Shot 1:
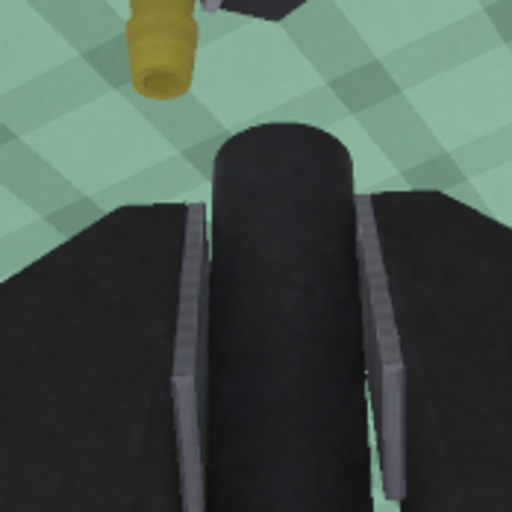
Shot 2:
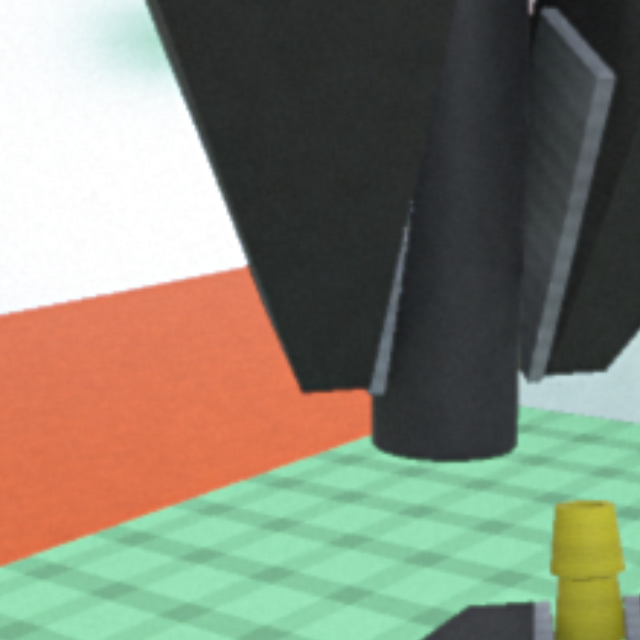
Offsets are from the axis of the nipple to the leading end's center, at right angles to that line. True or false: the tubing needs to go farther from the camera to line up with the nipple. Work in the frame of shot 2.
False

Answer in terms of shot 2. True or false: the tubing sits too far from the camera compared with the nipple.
True

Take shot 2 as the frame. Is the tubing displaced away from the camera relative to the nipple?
Yes

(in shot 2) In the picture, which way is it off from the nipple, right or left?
left

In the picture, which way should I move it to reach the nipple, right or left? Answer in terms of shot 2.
right

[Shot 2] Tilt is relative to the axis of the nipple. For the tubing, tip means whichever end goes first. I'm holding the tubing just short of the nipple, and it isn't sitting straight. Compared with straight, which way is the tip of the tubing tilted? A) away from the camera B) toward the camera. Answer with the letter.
A

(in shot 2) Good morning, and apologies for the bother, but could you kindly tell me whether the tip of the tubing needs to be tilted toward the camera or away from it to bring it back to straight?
Toward

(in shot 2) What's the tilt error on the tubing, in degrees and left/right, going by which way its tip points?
5° left
